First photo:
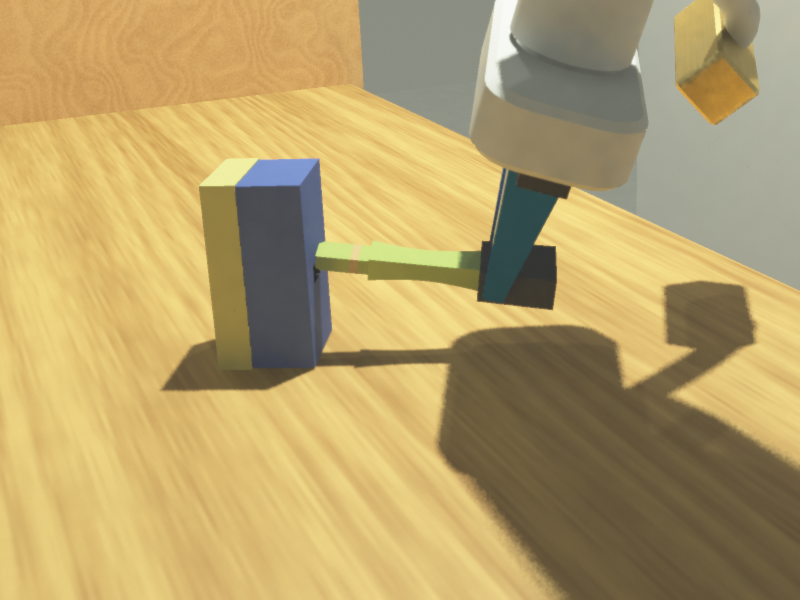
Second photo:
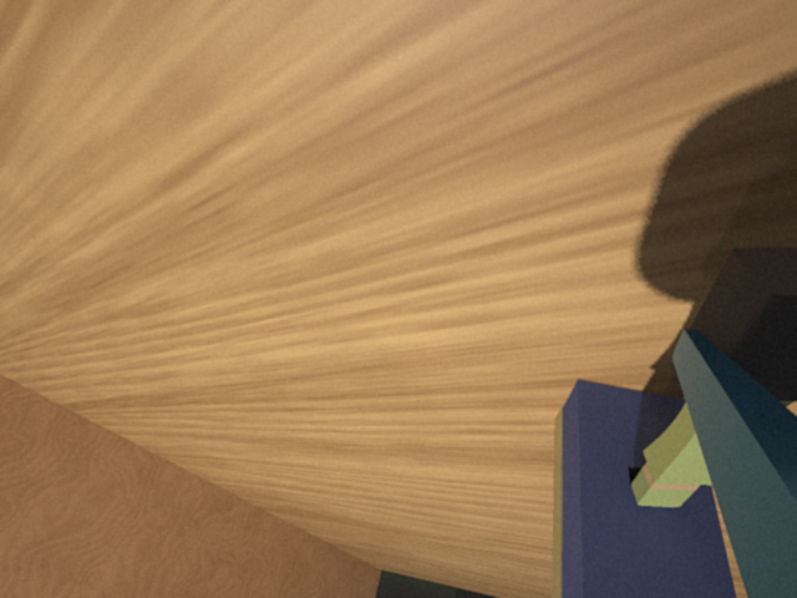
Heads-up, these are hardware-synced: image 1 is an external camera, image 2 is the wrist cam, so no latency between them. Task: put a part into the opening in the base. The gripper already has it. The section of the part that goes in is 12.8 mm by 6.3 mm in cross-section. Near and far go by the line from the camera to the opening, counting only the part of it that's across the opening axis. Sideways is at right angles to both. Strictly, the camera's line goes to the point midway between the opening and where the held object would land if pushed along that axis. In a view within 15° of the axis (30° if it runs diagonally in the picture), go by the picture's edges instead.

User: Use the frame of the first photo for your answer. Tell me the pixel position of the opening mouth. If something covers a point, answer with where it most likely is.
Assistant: (316,270)

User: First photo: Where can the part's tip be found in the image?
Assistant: (317,255)

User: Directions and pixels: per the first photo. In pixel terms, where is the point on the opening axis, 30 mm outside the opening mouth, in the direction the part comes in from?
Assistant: (390,269)

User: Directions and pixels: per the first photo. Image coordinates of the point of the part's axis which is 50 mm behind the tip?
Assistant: (440,266)

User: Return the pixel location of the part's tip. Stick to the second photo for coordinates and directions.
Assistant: (652,498)

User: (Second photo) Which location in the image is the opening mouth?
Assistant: (650,480)

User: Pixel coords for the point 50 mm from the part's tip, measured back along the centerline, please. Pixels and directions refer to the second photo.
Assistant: (721,413)

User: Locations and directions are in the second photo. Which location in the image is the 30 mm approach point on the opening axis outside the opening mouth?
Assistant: (693,446)

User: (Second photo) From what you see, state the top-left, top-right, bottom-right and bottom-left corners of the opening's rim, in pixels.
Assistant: (628,465), (671,474), (674,496), (630,485)

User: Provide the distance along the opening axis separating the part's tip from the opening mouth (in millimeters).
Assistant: 0.6 mm

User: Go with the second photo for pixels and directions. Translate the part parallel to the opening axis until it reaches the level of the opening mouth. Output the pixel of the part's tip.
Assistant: (651,498)

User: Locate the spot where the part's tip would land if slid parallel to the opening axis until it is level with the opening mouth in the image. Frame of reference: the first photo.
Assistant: (315,255)

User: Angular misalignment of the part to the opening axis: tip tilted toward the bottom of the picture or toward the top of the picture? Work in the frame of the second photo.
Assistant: down

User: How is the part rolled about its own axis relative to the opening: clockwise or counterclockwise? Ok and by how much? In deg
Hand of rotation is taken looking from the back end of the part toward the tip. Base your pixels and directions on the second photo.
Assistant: counterclockwise, 10°

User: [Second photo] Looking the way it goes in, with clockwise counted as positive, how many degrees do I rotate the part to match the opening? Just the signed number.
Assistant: +10

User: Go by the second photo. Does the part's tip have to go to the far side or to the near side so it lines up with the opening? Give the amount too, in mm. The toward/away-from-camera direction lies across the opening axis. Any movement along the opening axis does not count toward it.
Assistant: far side, 4.5 mm

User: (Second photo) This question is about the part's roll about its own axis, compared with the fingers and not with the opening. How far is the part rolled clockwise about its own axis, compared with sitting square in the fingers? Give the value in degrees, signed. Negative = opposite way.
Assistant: 0

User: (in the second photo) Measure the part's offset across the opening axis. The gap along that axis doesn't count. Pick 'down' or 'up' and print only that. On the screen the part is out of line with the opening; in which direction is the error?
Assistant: down

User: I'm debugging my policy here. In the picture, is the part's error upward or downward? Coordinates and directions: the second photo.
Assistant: Downward

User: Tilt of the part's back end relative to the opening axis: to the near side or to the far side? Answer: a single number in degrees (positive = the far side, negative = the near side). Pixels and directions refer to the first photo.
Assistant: +4

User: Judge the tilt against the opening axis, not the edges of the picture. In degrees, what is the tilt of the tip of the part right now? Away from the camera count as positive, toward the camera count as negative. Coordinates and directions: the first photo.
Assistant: -4°

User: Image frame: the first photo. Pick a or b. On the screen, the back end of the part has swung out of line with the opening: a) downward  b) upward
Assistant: a

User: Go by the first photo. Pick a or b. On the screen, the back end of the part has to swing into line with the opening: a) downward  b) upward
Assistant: b
